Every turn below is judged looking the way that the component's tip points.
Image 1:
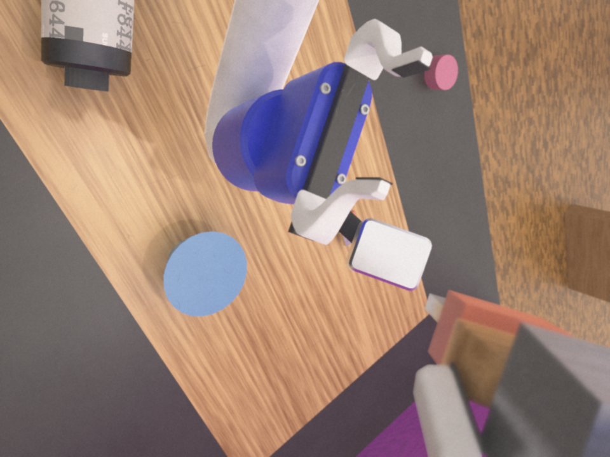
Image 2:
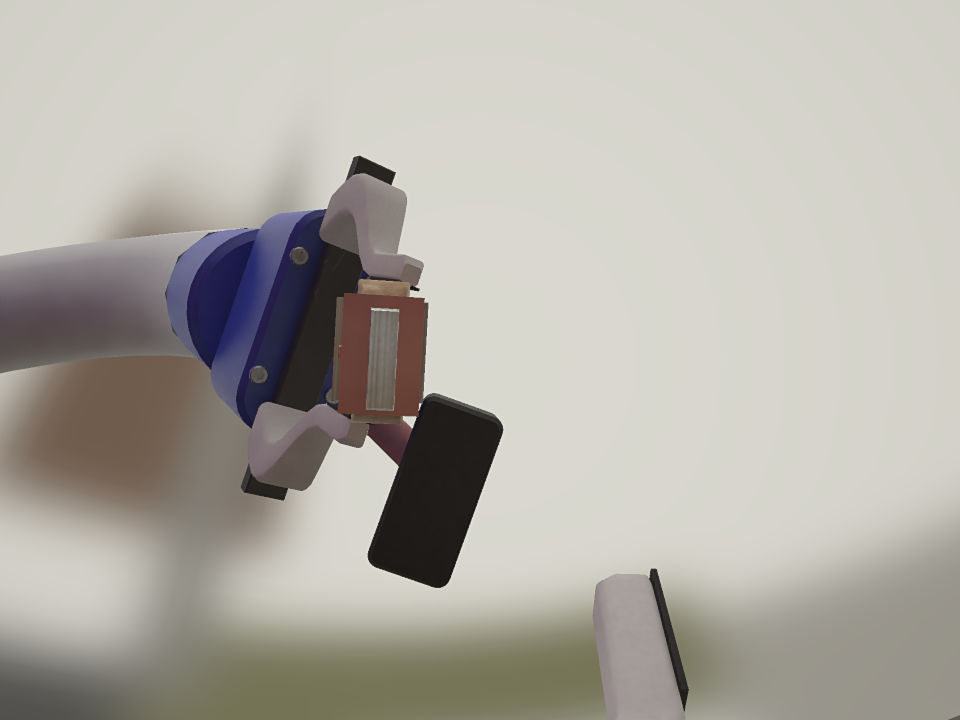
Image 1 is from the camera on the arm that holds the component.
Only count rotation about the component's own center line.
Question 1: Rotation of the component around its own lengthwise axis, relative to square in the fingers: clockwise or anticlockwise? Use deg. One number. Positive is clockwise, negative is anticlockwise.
16

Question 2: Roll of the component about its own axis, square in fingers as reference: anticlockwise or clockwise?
clockwise
